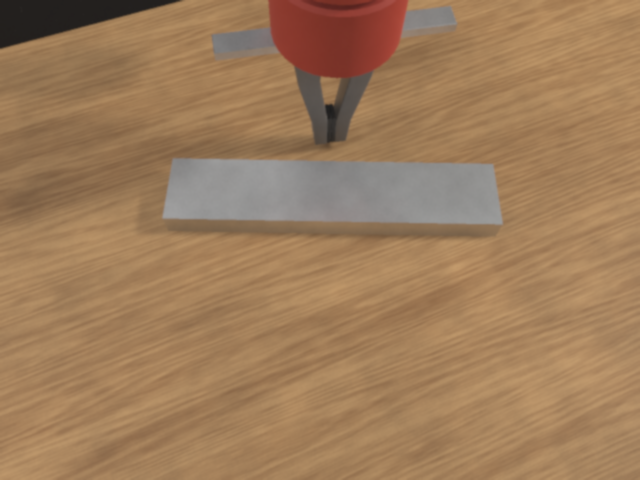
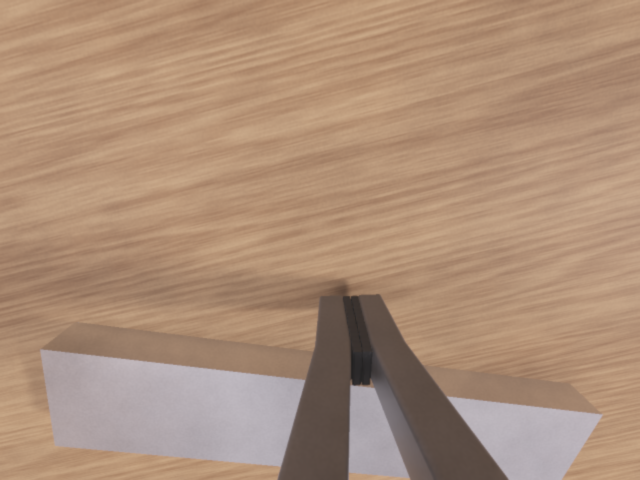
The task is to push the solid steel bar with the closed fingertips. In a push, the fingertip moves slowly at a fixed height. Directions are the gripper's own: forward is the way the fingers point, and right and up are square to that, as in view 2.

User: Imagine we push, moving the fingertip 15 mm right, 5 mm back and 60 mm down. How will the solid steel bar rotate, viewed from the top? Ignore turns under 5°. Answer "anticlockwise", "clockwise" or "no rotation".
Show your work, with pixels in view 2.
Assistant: The push goes from (350, 309) to (382, 432).
In view 2, it goes mostly down.
The center of mass is at (331, 412).
The push's line passes right of the center of mass.
Pushing down, right of the center of mass, turns it clockwise.
Answer: clockwise

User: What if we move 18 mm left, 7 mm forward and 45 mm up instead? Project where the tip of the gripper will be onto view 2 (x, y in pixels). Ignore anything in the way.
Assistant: (293, 179)

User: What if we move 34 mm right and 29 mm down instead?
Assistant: (433, 366)
